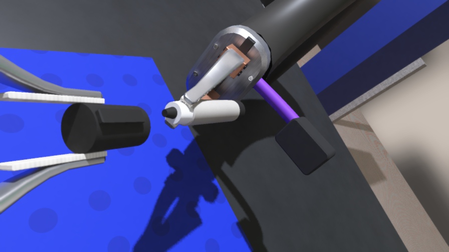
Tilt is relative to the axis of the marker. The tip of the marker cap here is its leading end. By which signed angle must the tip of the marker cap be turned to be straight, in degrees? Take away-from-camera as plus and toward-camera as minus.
-7°
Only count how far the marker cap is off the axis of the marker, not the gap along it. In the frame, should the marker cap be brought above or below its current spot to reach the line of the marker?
Above
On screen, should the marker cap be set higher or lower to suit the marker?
higher
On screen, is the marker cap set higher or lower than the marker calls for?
lower
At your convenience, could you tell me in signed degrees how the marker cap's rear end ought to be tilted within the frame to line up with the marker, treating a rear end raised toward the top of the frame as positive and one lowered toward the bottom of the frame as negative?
-2°
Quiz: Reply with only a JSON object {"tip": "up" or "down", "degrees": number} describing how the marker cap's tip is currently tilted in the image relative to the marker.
{"tip": "down", "degrees": 2}
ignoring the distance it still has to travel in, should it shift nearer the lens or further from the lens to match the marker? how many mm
further from the lens, 6.8 mm
